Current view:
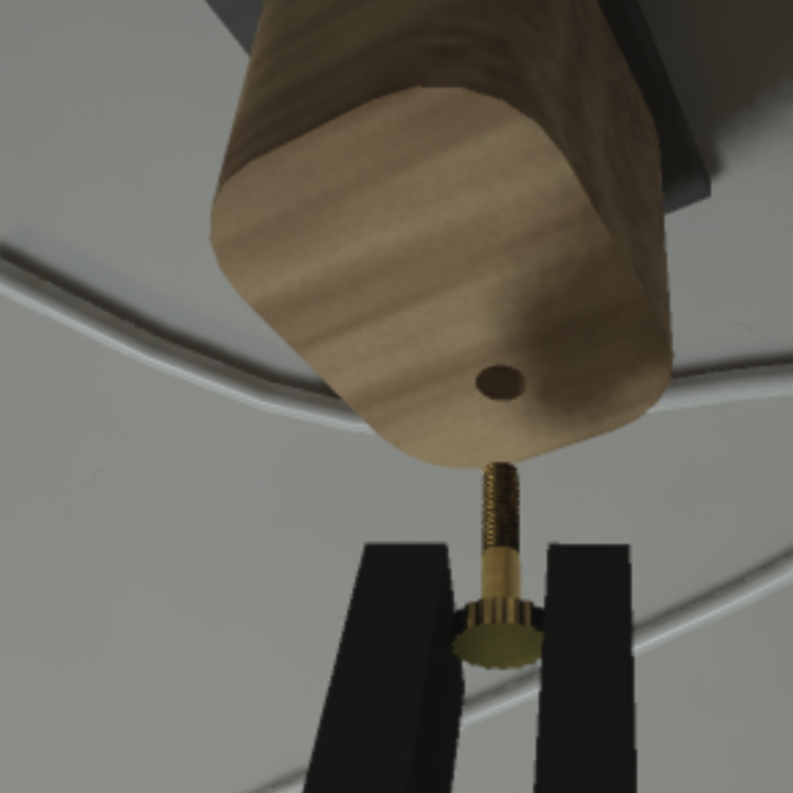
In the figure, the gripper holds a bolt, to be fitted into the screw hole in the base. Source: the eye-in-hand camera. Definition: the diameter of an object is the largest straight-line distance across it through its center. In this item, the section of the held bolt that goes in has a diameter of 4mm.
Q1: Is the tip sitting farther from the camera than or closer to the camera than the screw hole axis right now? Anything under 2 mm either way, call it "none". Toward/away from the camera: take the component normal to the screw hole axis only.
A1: Farther
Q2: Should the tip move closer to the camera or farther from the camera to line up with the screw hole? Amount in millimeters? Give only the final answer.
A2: Closer, 3.4 mm
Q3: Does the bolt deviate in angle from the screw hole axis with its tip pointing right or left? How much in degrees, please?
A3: Left, 2°
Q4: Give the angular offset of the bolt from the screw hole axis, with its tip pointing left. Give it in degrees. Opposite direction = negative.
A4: 2
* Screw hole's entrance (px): (501, 383)
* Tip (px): (500, 472)
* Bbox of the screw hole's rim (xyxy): [475, 365, 526, 401]
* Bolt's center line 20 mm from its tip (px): (501, 635)
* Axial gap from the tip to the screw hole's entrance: 9.4 mm
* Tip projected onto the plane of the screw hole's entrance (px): (503, 405)
